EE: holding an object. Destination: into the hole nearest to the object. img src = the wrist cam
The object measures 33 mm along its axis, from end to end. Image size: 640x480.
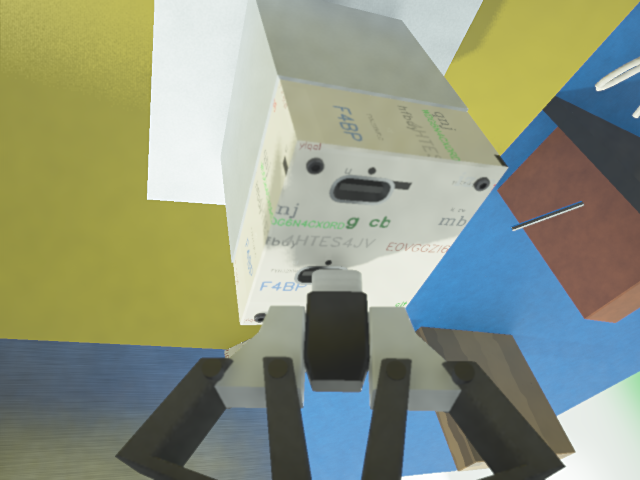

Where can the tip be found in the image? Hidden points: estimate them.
(337, 275)

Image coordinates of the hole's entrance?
(321, 275)

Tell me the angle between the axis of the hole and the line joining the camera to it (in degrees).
54.7°

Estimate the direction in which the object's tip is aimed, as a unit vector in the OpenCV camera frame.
[0.03, -0.78, 0.63]

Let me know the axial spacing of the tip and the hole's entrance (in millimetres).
3.2 mm

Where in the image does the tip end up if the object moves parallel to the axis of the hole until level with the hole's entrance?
(334, 267)

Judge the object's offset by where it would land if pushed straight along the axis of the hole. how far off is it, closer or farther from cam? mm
closer, 2.5 mm

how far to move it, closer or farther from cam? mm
farther, 2.5 mm

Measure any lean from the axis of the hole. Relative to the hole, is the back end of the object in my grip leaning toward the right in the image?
No

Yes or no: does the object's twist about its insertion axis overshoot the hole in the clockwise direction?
No

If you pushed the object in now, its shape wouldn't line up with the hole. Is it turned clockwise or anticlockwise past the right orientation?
It's turned anticlockwise past it.
